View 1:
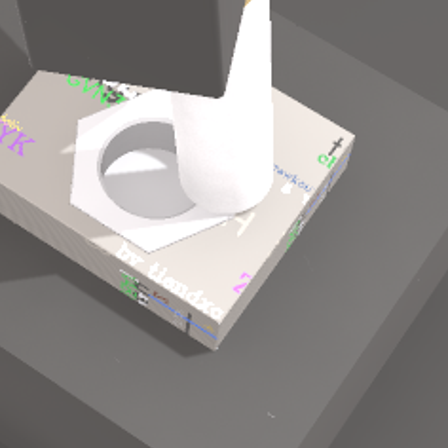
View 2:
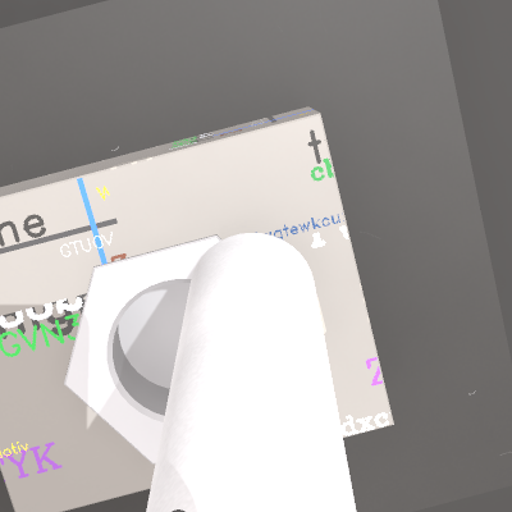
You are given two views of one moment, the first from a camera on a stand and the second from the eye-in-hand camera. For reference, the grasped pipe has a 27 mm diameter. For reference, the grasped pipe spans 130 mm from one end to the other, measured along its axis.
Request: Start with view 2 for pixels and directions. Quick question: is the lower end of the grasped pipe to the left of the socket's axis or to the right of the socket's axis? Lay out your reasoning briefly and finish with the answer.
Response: Tip at (252, 292), socket at (183, 353)
Gap along the axis ≈ 1.7 mm
Pushed straight in, it lands at (251, 290)
Its miss has a component of 73.5 px to the right
Scale that way ≈ 4.58 px/mm
Offset = 73.5 / 4.58 = 16.0 mm
Answer: Right
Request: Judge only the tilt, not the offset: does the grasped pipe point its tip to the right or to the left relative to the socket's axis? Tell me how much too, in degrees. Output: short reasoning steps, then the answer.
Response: Tip at (252, 292)
50 mm back along its center line: (251, 400)
If it were straight, that would be at (272, 374)
The difference has a component of 22.6 px to the left
At about 6.14 px/mm, that's 22.6 / 6.14 = 3.7 mm
Its tail end leans asin(3.7 / 50) = 4° that way, so its tip points to the right
Answer: Right, 4°
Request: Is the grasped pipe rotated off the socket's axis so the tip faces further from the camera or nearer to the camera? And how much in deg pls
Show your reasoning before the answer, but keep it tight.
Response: Tip at (252, 292)
50 mm back along its center line: (251, 400)
If it were straight, that would be at (272, 374)
The difference has a component of 24.7 px further from the camera
At about 5.8 px/mm, that's 24.7 / 5.8 = 4.3 mm
Its tail end leans asin(4.3 / 50) = 5° that way, so its tip points nearer to the camera
Answer: Nearer, 5°
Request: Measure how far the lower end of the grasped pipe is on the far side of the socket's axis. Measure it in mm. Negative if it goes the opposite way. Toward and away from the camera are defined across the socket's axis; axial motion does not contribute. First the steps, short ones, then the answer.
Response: View 2: tip at (252, 292), socket at (183, 353)
View 1: tip at (226, 171), socket at (155, 167)
Let g be the gap along the axis, d the offset away from view 2's camera, and s the offset to the right in view 2
s ≈ 16.0 mm
In view 2 it looks -13.2 mm out along the axis: 0.33 g + 0.94 d - 0.11 s = -13.2
In view 1 it looks 1.0 mm out along the axis: 0.46 g - 0.7 d - 0.54 s = 1.0
Solving: g = 1.6 mm, d = -12.7 mm
Answer: -12.7
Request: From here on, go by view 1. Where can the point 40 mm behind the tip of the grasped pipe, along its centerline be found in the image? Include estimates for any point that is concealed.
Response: (221, 105)
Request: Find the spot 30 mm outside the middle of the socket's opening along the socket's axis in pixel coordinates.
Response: (160, 117)
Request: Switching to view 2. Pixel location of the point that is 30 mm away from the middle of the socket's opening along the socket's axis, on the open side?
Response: (182, 406)
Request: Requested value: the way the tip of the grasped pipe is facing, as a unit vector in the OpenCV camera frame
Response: [0.01, -0.29, 0.96]
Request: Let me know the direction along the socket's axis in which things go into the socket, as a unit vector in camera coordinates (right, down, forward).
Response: [-0.05, -0.20, 0.98]
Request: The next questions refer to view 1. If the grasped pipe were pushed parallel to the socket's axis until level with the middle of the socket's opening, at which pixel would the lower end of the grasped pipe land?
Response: (225, 174)
